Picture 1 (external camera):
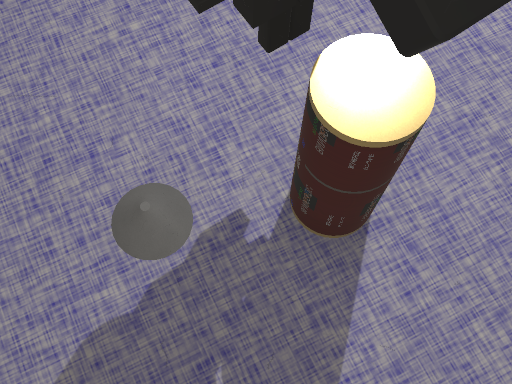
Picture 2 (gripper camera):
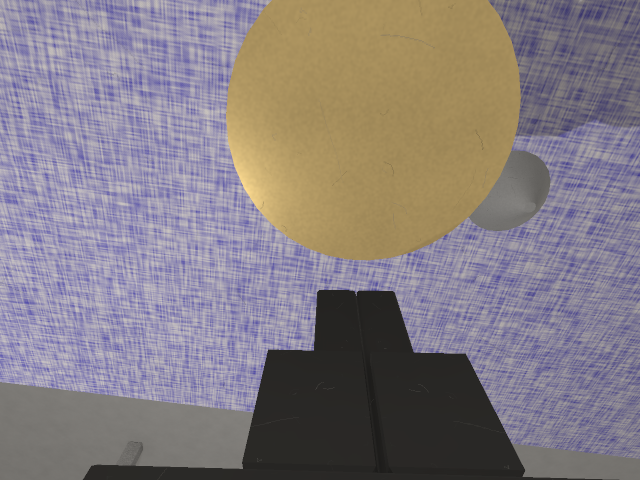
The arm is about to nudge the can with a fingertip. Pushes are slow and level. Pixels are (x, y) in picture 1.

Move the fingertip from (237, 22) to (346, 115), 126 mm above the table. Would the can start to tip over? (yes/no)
yes
